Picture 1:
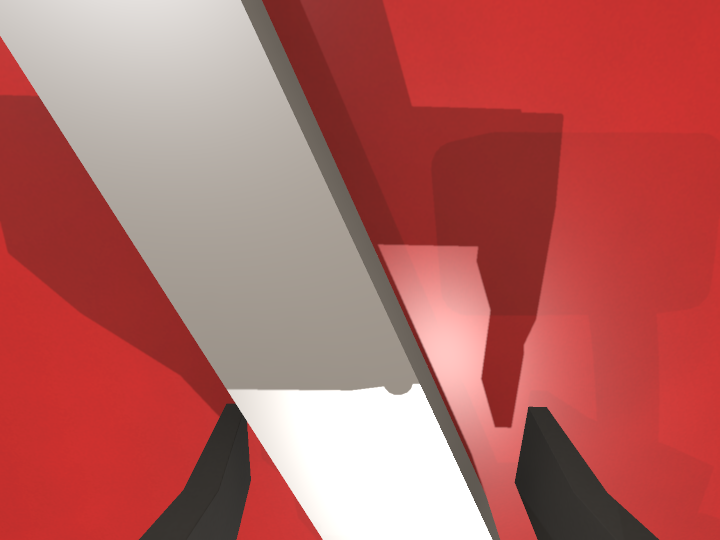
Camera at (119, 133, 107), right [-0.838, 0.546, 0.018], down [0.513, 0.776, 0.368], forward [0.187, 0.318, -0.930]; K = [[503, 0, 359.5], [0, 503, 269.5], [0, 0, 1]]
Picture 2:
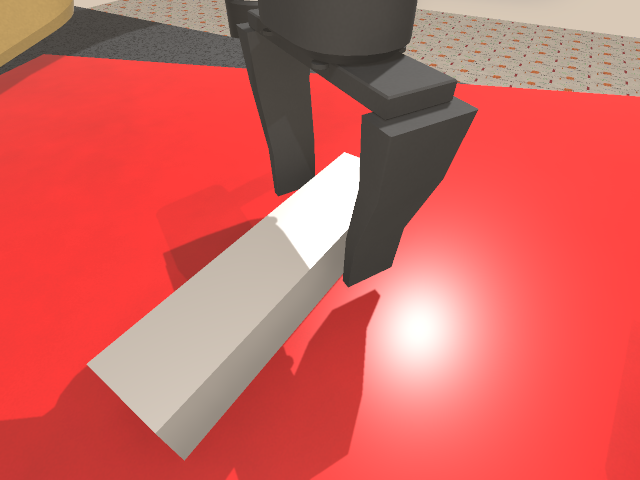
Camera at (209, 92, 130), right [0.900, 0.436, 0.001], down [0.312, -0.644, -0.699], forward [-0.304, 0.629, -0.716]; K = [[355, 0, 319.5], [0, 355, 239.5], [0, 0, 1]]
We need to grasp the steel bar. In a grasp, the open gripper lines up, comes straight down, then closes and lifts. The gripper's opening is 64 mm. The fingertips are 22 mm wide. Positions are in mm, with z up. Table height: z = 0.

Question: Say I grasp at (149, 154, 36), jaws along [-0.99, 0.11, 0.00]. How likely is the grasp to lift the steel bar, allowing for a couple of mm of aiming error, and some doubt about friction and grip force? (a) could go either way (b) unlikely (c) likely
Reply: b
